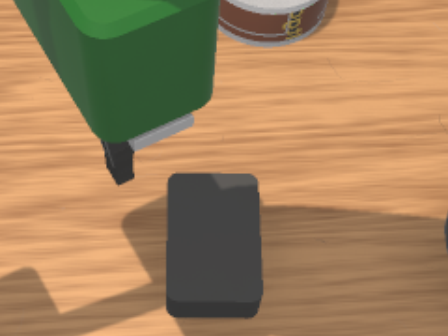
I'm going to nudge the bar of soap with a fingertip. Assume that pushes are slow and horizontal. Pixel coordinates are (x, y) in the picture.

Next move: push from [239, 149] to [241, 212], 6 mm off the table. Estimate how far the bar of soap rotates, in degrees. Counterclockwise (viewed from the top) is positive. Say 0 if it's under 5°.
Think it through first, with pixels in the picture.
In the picture, it goes mostly down.
The center of mass is at [212, 244]. Projected to the push's height, it's at [212, 249].
The push's line passes right of the center of mass.
Pushing down, right of the center of mass, turns it clockwise.
Answer: -11
